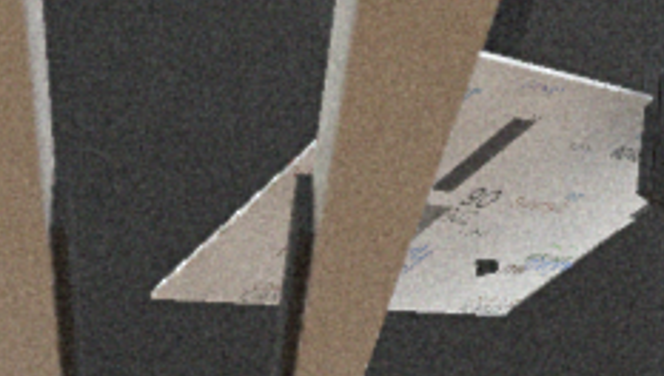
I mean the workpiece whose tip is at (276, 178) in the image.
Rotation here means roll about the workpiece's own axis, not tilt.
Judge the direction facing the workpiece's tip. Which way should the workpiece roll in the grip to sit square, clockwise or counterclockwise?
Clockwise
